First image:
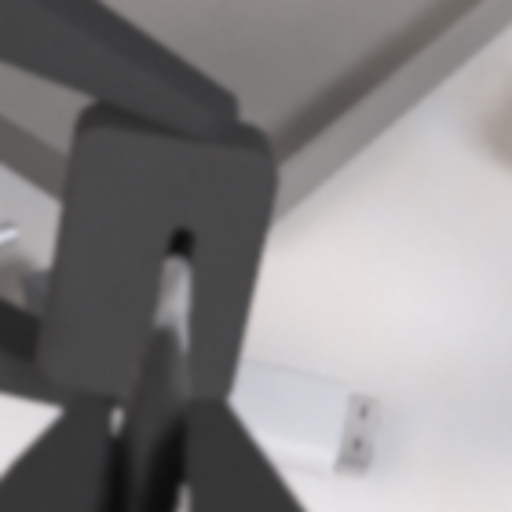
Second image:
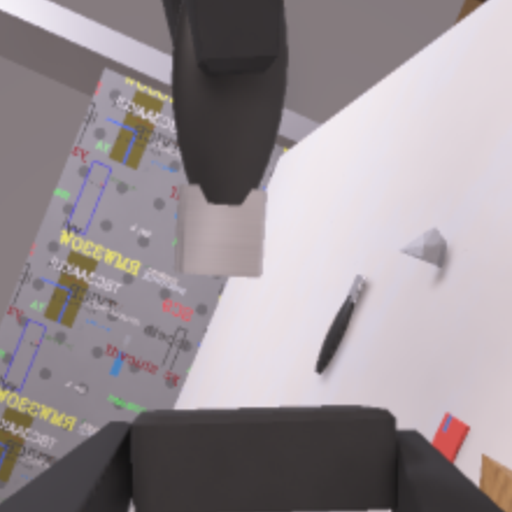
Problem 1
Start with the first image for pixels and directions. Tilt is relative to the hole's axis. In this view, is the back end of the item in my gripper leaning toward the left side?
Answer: Yes

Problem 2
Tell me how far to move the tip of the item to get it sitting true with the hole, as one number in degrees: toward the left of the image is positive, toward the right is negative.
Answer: 6°

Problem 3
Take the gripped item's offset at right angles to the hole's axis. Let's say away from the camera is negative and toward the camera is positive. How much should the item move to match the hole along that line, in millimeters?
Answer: -6 mm

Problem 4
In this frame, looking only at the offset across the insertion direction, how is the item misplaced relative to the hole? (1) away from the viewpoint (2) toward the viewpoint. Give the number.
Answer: 2

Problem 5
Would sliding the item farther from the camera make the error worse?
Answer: No

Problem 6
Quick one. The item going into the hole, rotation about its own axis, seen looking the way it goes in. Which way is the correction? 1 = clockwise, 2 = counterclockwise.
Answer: 1

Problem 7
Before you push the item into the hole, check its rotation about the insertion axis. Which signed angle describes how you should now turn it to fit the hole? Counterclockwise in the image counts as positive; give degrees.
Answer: -10°

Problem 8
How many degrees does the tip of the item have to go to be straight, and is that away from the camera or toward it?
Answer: 3°, away from the camera

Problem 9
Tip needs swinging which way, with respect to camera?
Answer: Away from the camera.
